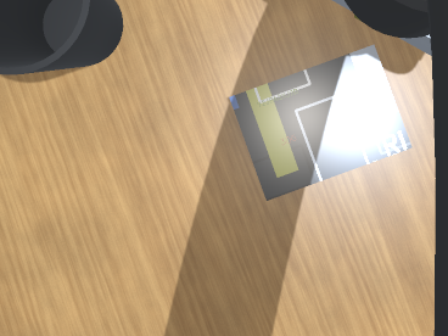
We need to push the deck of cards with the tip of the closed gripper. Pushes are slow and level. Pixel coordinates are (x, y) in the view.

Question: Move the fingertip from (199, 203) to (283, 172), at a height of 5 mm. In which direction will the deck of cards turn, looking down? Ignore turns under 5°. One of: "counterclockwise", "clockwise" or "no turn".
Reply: counterclockwise
